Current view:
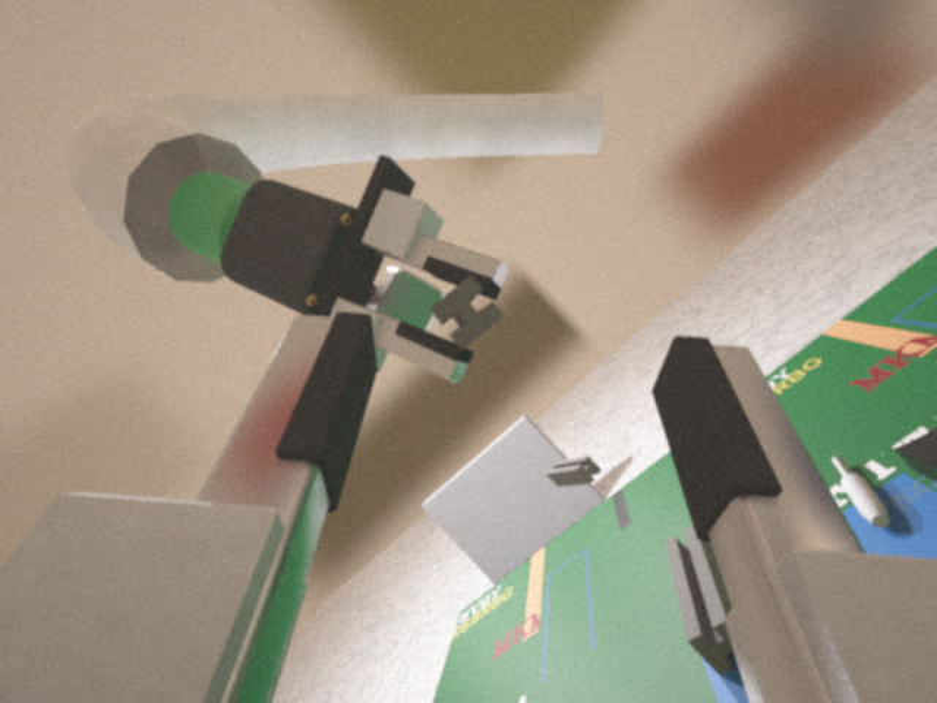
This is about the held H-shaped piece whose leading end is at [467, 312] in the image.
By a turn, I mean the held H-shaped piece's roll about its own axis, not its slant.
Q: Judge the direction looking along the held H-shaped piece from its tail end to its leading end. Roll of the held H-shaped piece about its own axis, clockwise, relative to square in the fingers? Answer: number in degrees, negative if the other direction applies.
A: -28
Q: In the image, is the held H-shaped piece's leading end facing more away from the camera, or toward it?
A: Toward
